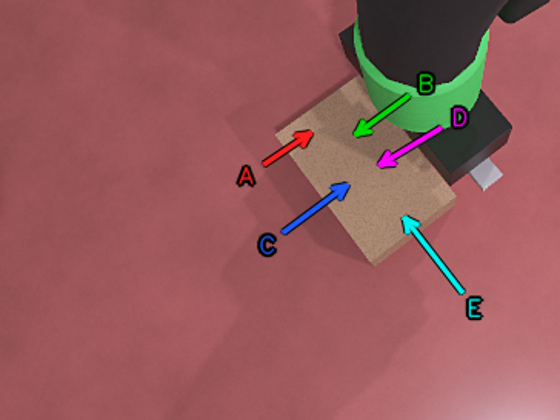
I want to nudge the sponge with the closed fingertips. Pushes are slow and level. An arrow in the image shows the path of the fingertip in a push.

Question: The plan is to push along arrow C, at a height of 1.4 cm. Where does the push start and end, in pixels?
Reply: From [283, 232] to [346, 185]

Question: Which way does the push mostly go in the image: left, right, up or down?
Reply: right

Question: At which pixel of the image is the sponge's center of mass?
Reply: [366, 170]

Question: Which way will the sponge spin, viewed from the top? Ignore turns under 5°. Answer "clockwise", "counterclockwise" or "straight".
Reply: straight
